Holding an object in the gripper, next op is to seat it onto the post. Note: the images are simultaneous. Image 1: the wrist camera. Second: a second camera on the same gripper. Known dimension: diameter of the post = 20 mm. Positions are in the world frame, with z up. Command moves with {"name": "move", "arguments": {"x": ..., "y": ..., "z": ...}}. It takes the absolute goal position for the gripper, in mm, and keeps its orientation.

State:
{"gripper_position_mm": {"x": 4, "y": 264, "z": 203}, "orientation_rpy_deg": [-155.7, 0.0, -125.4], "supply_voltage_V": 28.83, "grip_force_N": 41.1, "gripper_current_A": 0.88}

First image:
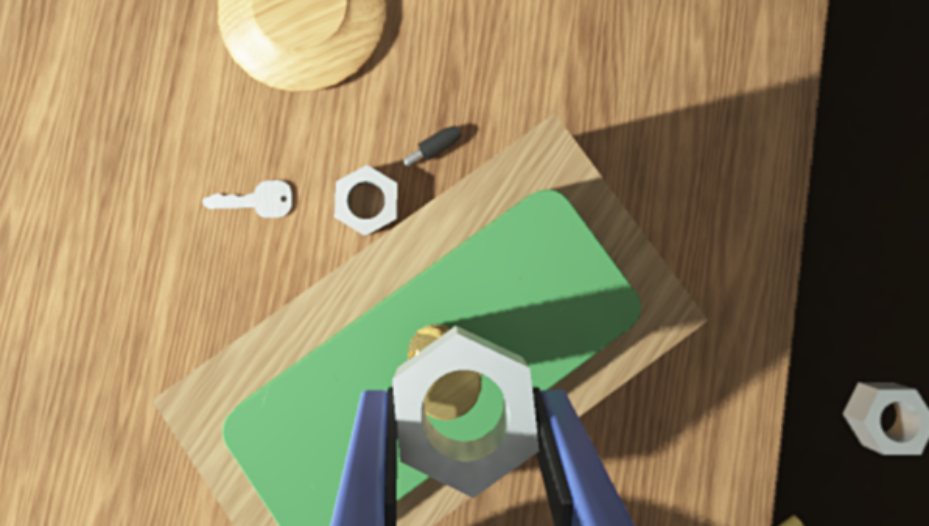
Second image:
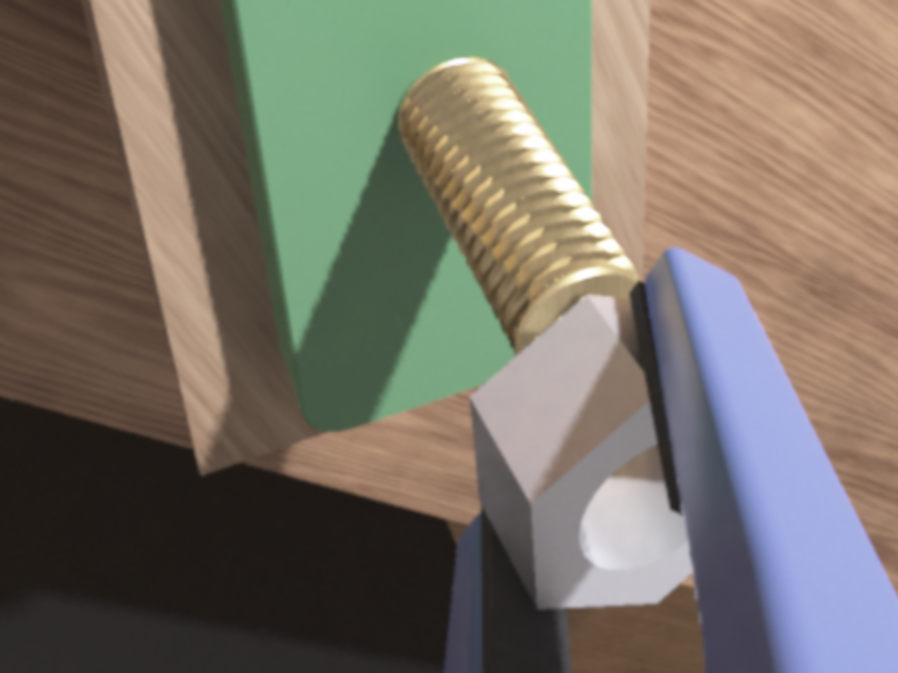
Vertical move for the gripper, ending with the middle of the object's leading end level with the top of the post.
{"name": "move", "arguments": {"x": 4, "y": 264, "z": 193}}

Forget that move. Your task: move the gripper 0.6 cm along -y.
{"name": "move", "arguments": {"x": 4, "y": 258, "z": 203}}
